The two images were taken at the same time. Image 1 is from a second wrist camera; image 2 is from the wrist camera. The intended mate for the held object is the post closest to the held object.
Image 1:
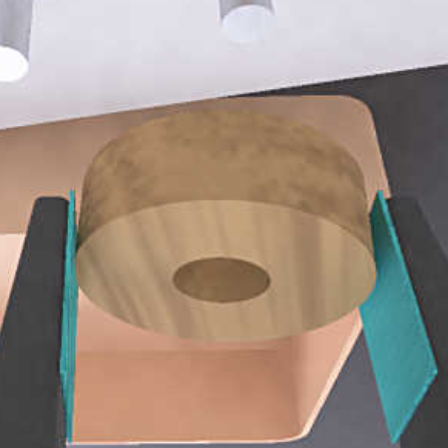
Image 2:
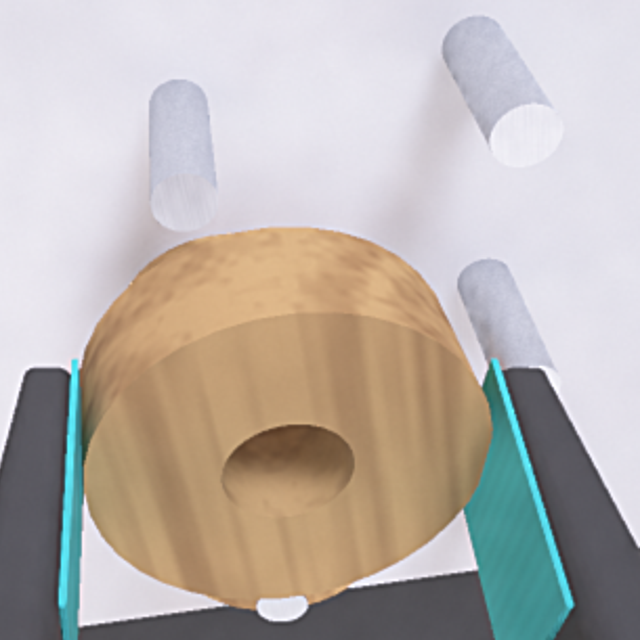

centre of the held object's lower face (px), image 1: (221, 196)
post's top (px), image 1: (248, 24)
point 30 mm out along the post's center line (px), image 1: (268, 172)
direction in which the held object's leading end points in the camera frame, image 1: [0.08, -0.80, 0.59]
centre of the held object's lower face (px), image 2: (264, 379)
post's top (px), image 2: (184, 203)
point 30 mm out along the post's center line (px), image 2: (194, 351)
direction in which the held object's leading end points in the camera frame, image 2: [-0.08, -0.61, 0.79]
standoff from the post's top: 34.3 mm
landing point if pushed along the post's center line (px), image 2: (239, 204)
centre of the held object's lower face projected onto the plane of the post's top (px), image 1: (205, 23)
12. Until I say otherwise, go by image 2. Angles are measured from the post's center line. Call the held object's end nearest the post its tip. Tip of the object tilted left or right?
Left
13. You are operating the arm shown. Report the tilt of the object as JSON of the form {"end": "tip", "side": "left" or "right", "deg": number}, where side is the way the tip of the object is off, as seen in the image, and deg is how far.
{"end": "tip", "side": "left", "deg": 4}
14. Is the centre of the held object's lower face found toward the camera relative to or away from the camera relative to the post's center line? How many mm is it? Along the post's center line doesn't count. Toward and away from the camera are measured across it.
away, 1.2 mm
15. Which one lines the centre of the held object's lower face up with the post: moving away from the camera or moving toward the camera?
toward
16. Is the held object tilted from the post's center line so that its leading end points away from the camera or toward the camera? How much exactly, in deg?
toward, 1°
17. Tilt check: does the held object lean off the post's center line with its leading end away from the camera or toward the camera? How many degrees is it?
toward, 1°
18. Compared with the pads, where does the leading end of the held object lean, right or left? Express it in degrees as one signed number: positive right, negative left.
-4
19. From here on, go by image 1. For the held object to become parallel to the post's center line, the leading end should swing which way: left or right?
left
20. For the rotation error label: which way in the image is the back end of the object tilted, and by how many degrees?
Left, 4°
